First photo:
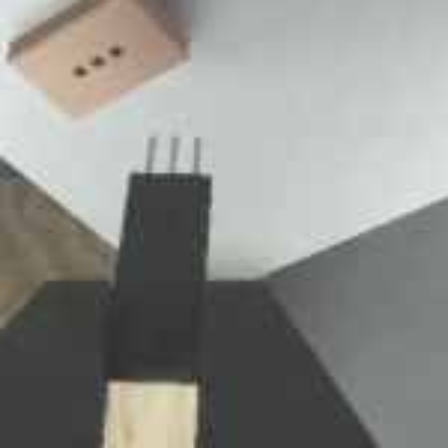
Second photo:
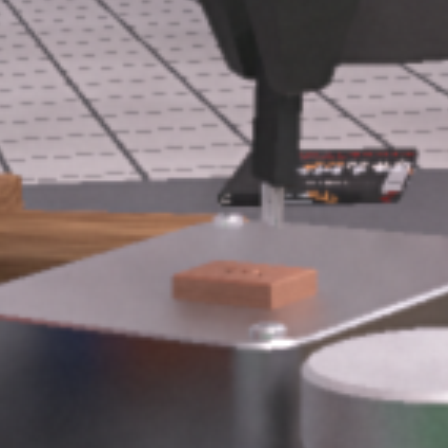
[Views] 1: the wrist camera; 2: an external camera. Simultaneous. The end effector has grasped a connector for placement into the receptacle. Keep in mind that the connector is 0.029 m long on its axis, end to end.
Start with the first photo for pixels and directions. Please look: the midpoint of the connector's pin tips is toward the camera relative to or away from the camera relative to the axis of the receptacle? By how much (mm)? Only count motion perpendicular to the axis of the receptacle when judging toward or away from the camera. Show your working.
The first photo: tip at (176, 138), receptacle at (98, 62)
The second photo: tip at (271, 224), receptacle at (243, 271)
Let g be the gap along the axis, d the offset away from the first photo's camera, and s the offset to the right in the first photo
s ≈ 9.0 mm
In the first photo it looks 7.6 mm out along the axis: 0.66 g + 0.75 d - 0.05 s = 7.6
In the second photo it looks 6.5 mm out along the axis: 0.98 g + 0.06 d + 0.19 s = 6.5
Solving: g = 4.5 mm, d = 6.8 mm
Answer: Away, 6.8 mm
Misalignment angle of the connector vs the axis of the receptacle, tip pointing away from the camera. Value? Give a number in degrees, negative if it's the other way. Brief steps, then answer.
If it were straight, the connector would be seen about 46° from end-on
It's seen about 49° from end-on
Its back end leans 49 - 46 = 3° away from the camera, so its tip points toward the camera
Answer: -3
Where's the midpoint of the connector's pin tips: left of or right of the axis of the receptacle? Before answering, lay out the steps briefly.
Tip at (176, 138), receptacle at (98, 62)
Gap along the axis ≈ 4.5 mm
Pushed straight in, it lands at (176, 110)
Its miss has a component of 80.2 px right
Scale that way ≈ 8.96 px/mm
Offset = 80.2 / 8.96 = 9.0 mm
Answer: Right
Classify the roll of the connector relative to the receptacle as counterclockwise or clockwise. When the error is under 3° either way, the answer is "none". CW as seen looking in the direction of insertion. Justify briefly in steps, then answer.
Across its tip, its midline runs from (149, 138) to (202, 139)
Matched to the receptacle, that would run from (155, 147) to (197, 129)
So it's rolled about 33° clockwise
Answer: Clockwise
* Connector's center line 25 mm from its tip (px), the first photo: (155, 339)
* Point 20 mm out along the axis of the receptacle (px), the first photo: (84, 203)
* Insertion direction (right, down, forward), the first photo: [-0.05, -0.68, 0.73]
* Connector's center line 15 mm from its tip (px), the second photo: (277, 120)
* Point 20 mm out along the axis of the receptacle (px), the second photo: (241, 129)
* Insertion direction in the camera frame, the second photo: [0.08, 0.96, 0.27]
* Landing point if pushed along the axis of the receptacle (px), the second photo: (271, 255)
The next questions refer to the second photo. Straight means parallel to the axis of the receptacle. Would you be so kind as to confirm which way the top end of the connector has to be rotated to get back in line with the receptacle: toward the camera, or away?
Away
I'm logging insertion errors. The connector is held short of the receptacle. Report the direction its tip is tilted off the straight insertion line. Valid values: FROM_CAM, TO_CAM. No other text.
FROM_CAM
